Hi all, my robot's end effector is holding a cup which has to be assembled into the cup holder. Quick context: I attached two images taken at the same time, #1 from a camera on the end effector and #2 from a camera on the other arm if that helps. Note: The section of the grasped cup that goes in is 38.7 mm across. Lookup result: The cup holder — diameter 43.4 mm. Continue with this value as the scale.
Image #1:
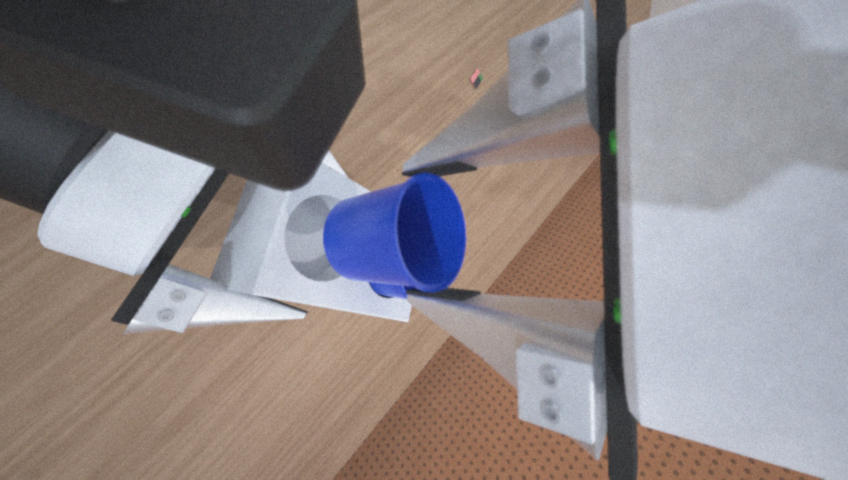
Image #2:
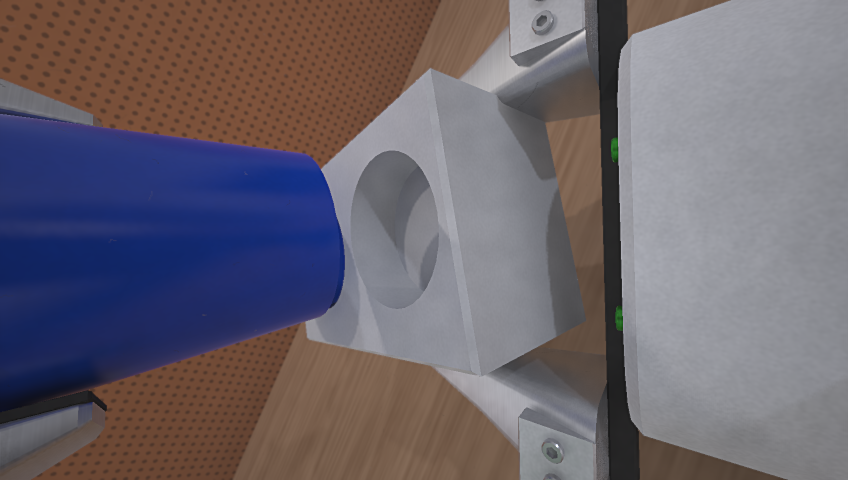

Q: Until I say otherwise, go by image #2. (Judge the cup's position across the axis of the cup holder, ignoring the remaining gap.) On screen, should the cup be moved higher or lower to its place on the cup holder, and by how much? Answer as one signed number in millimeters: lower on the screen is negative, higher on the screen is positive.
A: +0.7 mm
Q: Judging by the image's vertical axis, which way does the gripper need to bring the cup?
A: Up
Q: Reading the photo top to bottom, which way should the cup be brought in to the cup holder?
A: Toward the top
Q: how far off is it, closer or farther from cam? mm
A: farther, 2.4 mm
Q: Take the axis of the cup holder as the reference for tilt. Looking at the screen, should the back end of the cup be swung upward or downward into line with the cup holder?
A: upward
